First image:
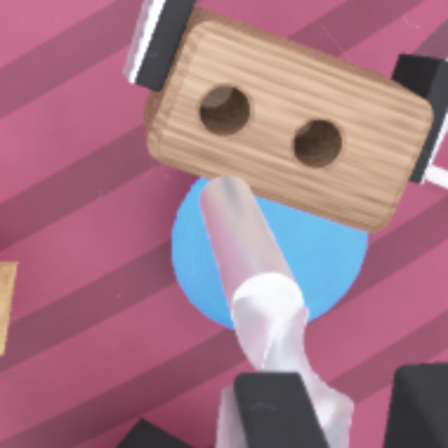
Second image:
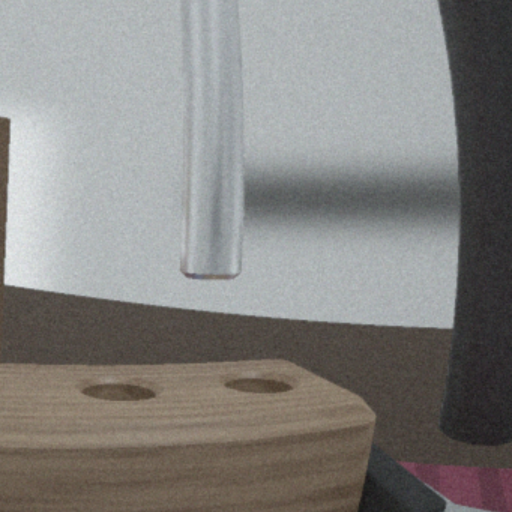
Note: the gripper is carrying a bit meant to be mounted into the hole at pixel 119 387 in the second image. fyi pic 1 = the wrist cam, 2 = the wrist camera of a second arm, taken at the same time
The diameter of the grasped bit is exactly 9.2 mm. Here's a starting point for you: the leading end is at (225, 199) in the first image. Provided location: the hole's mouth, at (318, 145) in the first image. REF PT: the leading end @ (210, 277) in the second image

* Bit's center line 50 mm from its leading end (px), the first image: (271, 319)
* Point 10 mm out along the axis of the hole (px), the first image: (330, 158)
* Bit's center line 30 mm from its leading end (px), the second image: (212, 75)
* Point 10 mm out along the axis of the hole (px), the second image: (124, 309)
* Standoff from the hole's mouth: 12.7 mm
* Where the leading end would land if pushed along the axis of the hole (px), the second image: (204, 361)
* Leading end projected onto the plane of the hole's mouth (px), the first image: (217, 179)
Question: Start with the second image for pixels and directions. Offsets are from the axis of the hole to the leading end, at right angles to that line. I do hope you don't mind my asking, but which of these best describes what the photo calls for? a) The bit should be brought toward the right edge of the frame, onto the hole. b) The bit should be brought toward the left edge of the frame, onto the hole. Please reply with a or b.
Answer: b
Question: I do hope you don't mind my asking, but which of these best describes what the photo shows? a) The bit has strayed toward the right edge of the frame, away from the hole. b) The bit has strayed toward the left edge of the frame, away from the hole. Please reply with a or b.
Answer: a
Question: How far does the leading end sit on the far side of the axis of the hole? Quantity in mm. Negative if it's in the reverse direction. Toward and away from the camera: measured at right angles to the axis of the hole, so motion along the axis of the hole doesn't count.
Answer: 16.3
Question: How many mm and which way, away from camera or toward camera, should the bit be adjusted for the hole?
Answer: 16.3 mm toward the camera.
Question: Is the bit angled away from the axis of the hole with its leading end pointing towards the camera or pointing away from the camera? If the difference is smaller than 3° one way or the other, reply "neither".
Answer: neither
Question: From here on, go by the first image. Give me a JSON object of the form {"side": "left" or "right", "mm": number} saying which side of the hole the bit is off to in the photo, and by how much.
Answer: {"side": "left", "mm": 18.8}
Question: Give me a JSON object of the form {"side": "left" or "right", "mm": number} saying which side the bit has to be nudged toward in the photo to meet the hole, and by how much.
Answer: {"side": "right", "mm": 18.8}
